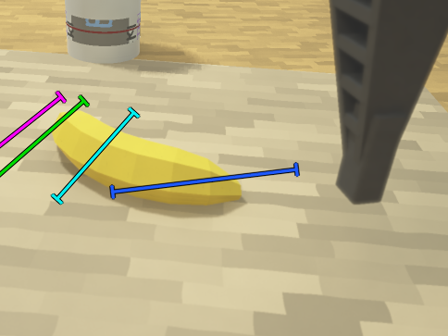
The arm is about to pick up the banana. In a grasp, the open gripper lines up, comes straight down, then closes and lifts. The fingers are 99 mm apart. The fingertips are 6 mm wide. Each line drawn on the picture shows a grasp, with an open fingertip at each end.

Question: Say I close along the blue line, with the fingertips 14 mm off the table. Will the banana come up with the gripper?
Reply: No
